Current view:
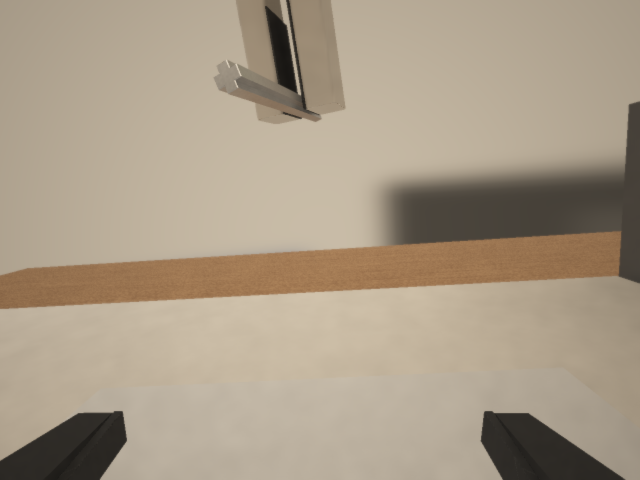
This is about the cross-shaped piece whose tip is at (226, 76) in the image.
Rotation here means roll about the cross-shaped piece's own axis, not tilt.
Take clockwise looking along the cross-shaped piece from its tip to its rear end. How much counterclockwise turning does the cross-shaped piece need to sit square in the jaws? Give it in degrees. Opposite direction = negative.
-13.5

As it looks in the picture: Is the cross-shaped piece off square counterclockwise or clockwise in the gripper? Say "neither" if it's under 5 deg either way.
Counterclockwise

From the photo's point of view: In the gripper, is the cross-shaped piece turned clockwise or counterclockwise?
Counterclockwise

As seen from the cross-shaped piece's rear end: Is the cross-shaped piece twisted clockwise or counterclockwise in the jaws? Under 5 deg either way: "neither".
Clockwise

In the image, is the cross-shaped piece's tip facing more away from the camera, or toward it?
Toward
